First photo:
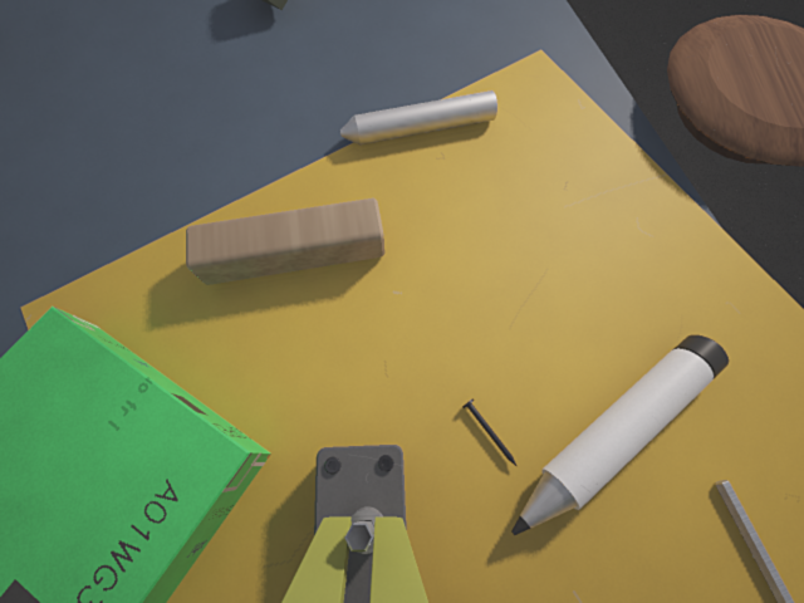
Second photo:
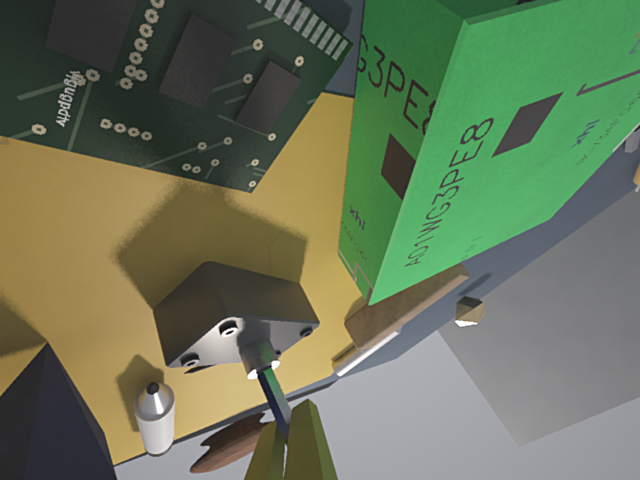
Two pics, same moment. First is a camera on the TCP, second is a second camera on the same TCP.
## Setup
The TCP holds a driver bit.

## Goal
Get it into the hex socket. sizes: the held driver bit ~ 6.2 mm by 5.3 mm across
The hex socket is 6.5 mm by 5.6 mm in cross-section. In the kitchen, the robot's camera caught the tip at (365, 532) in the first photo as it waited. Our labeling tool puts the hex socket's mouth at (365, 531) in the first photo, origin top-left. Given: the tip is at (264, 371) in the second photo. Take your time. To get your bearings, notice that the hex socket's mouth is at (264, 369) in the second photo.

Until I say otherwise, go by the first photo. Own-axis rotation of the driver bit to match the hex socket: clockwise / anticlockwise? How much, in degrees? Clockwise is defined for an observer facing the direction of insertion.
anticlockwise, 2°
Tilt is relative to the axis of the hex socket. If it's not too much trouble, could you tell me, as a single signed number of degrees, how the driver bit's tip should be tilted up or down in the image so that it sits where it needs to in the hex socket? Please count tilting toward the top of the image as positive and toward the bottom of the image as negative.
+6°
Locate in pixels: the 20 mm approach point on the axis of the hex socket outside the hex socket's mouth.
(359, 544)
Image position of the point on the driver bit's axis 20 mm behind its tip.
(361, 535)
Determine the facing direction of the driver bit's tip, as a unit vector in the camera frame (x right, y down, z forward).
[-0.02, 0.44, 0.90]
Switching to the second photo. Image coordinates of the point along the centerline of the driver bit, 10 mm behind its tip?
(277, 401)
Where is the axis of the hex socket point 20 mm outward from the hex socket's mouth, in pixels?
(288, 433)
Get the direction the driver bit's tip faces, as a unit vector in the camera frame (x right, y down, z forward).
[-0.47, -0.79, 0.39]
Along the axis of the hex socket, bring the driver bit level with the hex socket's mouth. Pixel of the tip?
(263, 369)
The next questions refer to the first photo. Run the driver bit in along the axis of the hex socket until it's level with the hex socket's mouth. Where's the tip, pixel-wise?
(365, 531)
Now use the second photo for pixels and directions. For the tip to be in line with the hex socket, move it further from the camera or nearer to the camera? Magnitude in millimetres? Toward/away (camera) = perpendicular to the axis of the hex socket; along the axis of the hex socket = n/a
further, 0.1 mm
